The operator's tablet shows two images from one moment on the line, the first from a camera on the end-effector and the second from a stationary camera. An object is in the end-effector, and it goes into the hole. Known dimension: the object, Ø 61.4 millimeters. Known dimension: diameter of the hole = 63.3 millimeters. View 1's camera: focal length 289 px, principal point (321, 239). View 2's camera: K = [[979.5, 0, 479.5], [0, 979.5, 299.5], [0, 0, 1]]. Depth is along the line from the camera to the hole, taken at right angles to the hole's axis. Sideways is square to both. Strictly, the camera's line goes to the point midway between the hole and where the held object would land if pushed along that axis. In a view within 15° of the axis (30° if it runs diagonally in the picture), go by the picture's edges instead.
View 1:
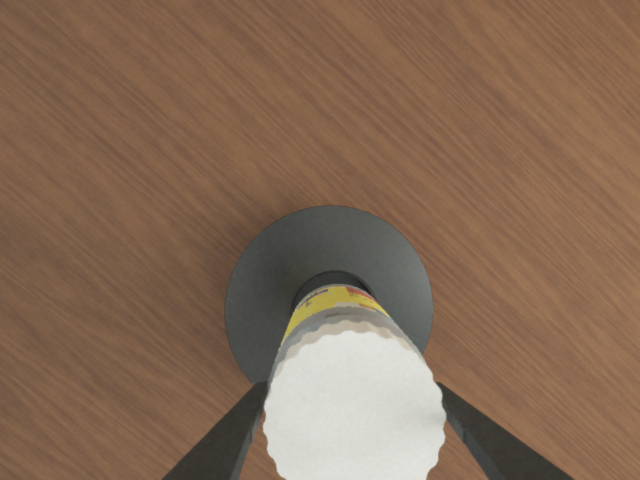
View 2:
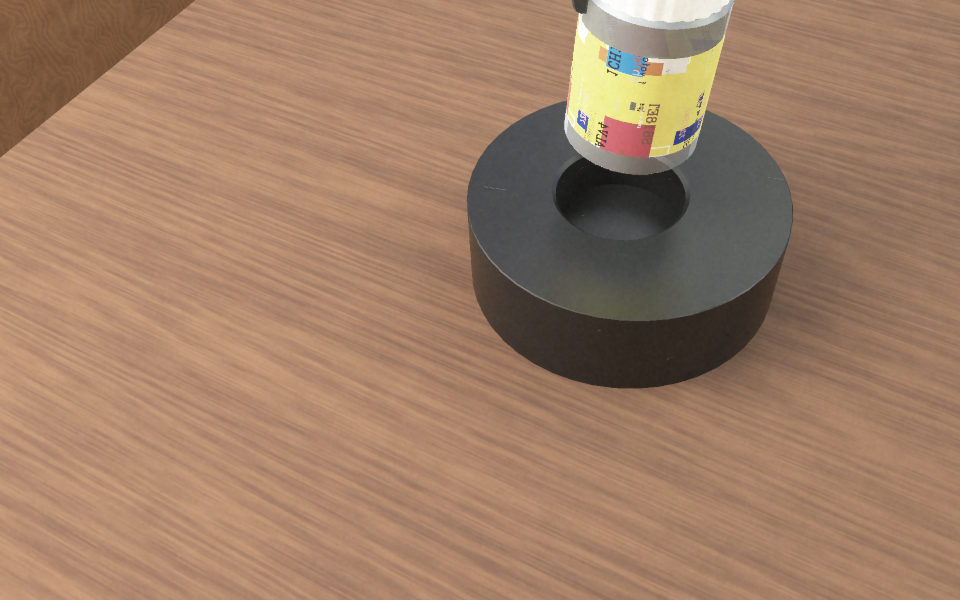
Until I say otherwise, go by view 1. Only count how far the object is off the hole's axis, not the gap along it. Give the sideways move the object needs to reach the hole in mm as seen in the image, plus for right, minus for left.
+3.3 mm

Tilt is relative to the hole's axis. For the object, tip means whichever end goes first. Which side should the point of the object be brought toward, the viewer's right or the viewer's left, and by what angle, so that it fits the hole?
The viewer's left, 5°
